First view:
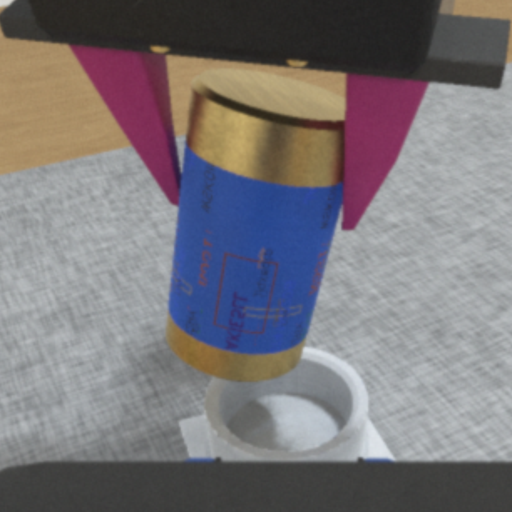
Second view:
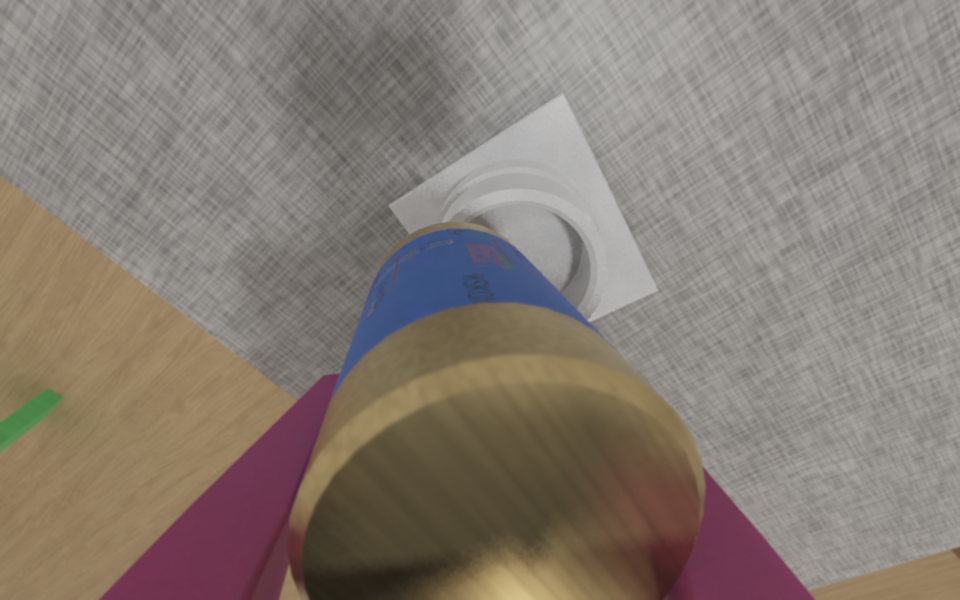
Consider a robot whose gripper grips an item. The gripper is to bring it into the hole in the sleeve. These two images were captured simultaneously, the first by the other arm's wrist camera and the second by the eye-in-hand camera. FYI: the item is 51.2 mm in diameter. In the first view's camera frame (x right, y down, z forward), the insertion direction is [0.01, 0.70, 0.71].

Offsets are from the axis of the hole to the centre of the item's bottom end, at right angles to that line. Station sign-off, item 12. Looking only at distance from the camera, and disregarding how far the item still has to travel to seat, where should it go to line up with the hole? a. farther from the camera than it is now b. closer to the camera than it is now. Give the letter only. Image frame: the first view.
b
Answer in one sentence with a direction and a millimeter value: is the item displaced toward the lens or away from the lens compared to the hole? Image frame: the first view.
It is displaced 7.6 mm away from the lens.
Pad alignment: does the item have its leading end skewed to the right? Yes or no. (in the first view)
No
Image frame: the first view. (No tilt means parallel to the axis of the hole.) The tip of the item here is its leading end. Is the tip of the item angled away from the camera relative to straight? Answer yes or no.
no
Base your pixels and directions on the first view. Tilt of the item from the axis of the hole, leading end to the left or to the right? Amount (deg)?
Left, 13°
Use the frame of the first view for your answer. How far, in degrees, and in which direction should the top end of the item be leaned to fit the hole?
13° to the left
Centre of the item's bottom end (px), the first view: (234, 344)
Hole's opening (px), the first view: (285, 397)
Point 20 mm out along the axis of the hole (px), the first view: (284, 358)
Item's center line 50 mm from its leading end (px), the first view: (257, 217)
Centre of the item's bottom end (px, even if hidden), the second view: (454, 302)
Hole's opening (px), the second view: (516, 278)
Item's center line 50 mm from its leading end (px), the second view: (473, 386)
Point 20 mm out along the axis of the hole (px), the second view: (517, 306)
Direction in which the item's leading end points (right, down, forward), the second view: [-0.13, -0.33, 0.93]
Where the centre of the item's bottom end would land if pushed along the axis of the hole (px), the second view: (461, 272)
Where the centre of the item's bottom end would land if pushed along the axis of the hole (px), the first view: (238, 386)
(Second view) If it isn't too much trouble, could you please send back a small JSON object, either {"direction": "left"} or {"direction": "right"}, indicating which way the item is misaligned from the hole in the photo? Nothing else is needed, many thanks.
{"direction": "left"}
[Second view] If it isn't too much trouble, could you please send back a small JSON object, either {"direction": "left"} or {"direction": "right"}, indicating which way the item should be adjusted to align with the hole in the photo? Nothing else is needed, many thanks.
{"direction": "right"}
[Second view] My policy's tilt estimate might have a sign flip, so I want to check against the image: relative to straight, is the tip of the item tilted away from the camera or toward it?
The tip is tilted away from the camera.
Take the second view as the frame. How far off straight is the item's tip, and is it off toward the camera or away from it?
10°, away from the camera
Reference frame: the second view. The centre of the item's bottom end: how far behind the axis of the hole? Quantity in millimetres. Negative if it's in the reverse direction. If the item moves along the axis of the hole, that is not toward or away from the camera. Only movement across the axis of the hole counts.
-0.7
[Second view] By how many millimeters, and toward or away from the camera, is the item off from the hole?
0.7 mm toward the camera.
